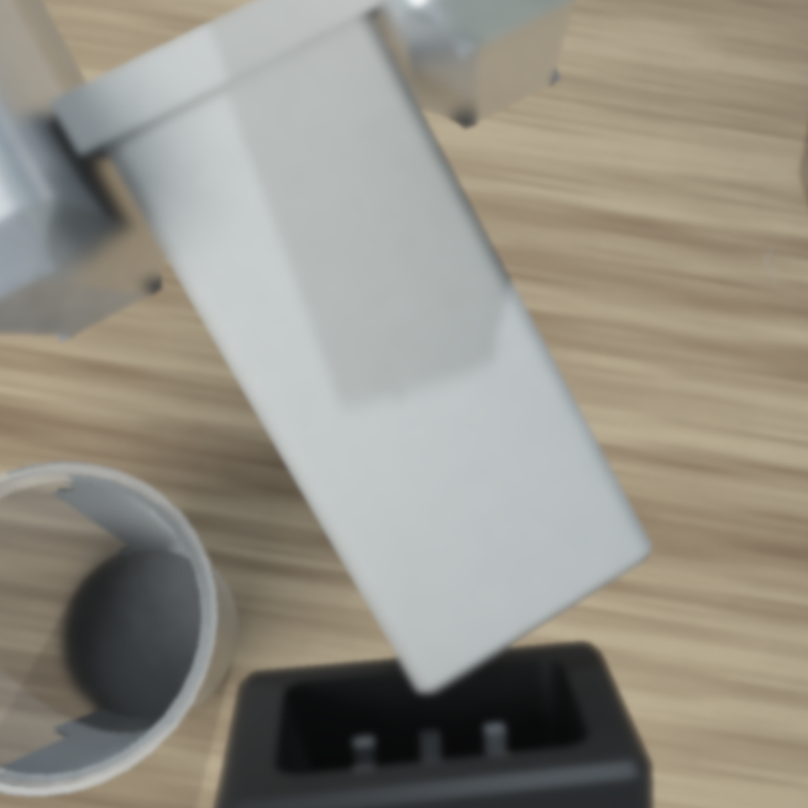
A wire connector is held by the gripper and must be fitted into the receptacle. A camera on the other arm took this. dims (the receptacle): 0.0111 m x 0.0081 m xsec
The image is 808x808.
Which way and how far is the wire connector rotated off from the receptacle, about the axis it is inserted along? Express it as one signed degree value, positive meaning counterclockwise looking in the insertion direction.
+8°
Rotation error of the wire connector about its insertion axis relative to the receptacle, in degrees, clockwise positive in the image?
-8
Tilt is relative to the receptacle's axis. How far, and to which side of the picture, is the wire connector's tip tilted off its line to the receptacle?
25° to the right
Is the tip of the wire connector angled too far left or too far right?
Too far right
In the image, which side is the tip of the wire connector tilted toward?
Right
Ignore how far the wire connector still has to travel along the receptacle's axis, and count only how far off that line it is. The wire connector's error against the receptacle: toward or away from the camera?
Away
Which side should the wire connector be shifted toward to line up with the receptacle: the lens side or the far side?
the lens side
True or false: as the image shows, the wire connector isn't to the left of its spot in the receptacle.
True
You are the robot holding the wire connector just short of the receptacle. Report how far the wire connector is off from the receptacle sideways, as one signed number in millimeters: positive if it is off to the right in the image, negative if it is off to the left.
+3.8 mm
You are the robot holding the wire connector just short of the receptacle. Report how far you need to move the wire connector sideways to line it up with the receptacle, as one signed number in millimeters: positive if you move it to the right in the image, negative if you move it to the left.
-3.8 mm
